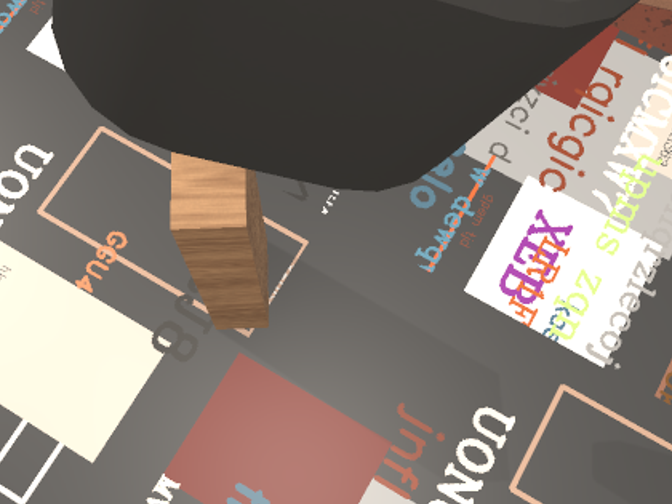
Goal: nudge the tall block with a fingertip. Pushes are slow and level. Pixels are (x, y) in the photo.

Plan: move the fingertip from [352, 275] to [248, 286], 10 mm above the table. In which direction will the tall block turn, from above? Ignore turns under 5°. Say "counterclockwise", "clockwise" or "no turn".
clockwise
